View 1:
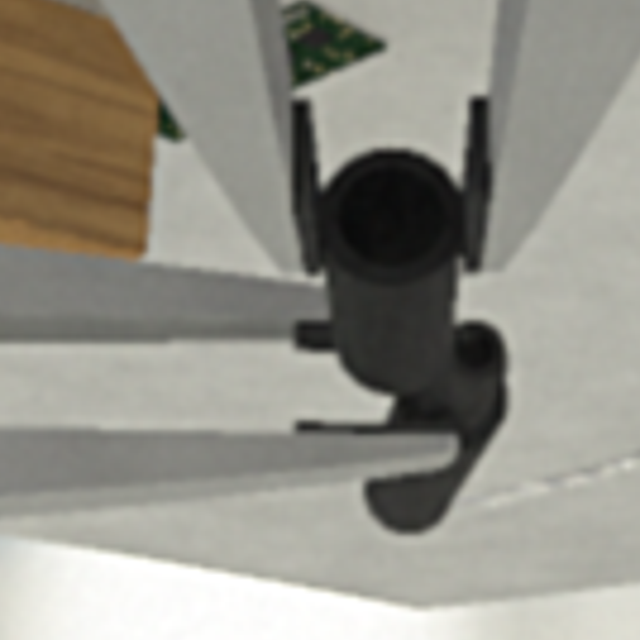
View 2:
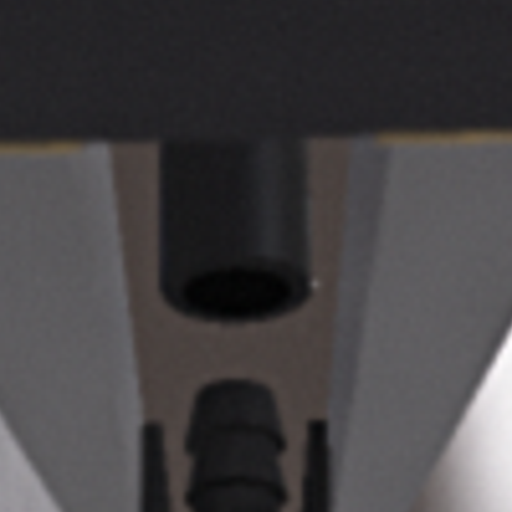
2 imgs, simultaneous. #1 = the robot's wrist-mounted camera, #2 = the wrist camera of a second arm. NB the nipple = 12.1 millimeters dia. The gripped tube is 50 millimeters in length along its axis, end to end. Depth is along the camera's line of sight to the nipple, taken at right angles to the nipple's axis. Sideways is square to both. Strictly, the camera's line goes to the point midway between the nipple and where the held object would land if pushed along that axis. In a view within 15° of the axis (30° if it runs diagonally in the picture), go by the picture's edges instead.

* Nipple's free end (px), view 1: [475, 349]
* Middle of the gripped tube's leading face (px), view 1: [392, 339]
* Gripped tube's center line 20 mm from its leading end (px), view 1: [392, 296]
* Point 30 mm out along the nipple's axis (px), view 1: [505, 285]
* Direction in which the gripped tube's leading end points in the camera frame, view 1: [0.05, 0.30, 0.95]
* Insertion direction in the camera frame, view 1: [-0.04, 0.30, 0.95]
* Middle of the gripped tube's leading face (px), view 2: [236, 292]
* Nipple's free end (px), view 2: [234, 397]
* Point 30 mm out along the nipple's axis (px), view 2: [230, 176]
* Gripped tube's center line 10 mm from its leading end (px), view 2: [235, 210]
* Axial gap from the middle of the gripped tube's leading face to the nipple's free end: 6 mm
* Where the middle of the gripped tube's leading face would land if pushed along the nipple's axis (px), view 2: [237, 343]
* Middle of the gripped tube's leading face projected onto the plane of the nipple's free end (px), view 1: [389, 351]
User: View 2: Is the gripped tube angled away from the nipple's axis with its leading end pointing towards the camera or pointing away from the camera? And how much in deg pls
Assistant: 5° away
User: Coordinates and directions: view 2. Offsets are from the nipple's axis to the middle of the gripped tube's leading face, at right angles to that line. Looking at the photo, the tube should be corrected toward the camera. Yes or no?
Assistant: No
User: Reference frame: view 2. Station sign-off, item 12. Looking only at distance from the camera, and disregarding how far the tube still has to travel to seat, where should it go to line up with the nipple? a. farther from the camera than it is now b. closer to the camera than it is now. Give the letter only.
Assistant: a
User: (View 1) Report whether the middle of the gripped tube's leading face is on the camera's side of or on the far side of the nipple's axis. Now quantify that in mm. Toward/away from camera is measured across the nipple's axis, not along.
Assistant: 5 mm to the camera's side
